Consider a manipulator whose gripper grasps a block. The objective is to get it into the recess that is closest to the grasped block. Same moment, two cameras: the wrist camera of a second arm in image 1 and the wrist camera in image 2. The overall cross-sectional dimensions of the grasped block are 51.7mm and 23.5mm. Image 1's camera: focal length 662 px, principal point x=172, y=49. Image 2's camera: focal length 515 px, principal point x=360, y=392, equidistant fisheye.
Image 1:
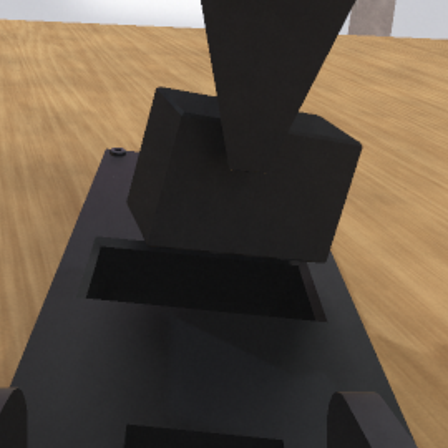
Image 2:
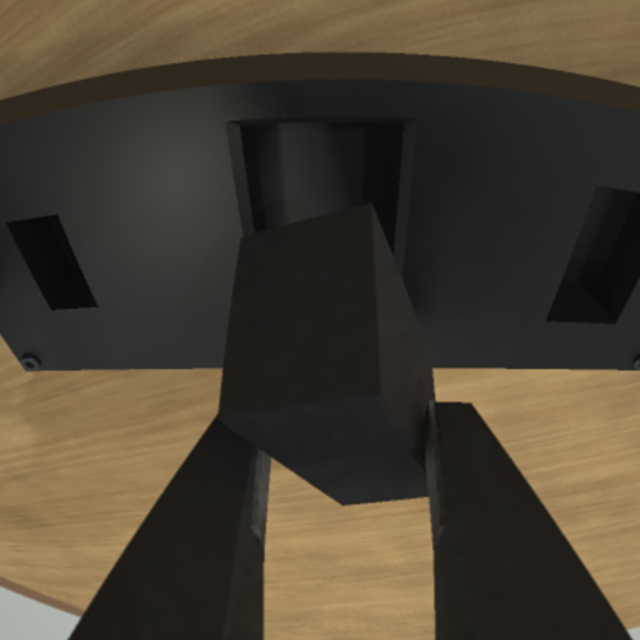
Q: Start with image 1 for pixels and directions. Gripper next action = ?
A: Swing the block's back end 9° left, pivoting on its leading end. Twist it 19° clockwise, as seen from its back end. Move the block 5 mm left and 6 mm toward the camera. Then push it straight in.
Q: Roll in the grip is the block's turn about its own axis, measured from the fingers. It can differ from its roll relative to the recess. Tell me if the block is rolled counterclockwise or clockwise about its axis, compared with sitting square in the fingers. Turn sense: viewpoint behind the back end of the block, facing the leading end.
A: counterclockwise
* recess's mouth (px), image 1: x=200, y=275
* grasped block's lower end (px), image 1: x=224, y=234
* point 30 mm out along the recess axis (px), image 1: x=211, y=169
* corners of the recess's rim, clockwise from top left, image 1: x=101, y=239, x=299, y=259, x=318, y=316, x=85, y=293
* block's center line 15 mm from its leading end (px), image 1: x=238, y=184
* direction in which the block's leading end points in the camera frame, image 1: [-0.25, 0.96, 0.16]
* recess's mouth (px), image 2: x=324, y=251
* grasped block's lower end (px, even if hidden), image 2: x=351, y=302
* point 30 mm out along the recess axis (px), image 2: x=319, y=362
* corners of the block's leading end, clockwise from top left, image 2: x=247, y=235, x=367, y=204, x=427, y=352, x=341, y=366
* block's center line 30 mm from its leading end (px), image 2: x=354, y=440
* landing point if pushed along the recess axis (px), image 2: x=351, y=271
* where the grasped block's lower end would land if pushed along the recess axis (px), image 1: x=220, y=266
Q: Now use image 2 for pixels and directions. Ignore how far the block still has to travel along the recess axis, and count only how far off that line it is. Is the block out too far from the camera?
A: Yes
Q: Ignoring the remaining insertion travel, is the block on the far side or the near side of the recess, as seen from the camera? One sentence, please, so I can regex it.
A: It is on the far side.
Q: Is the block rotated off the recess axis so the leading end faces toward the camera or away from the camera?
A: toward
